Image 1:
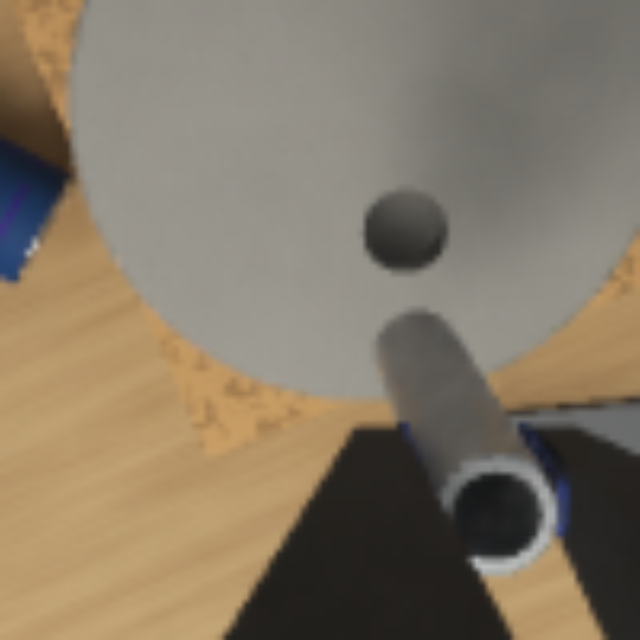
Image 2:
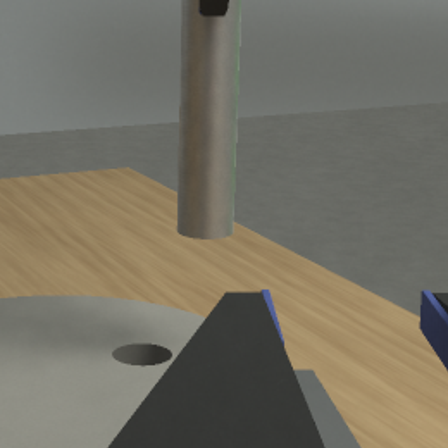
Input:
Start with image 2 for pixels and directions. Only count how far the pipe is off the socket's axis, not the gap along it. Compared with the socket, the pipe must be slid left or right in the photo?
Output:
Left
